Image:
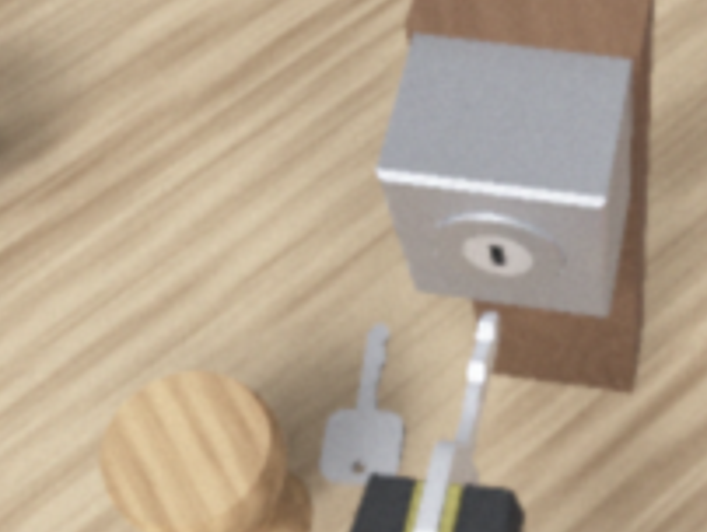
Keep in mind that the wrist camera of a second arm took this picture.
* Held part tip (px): (492, 315)
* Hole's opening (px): (497, 255)
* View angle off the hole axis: 60°
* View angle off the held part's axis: 63°
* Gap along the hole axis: 9 mm
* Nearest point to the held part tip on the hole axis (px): (487, 300)
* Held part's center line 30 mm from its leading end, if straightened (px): (458, 471)
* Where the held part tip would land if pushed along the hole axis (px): (501, 272)
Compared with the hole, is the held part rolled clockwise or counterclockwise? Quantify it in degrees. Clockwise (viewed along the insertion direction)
Hard to tell from this view: probably between 33° clockwise and 12° counterclockwise. A closer look or another angle would help.
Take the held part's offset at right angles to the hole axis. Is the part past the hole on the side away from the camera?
Yes
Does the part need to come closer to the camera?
Yes.
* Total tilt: 0°
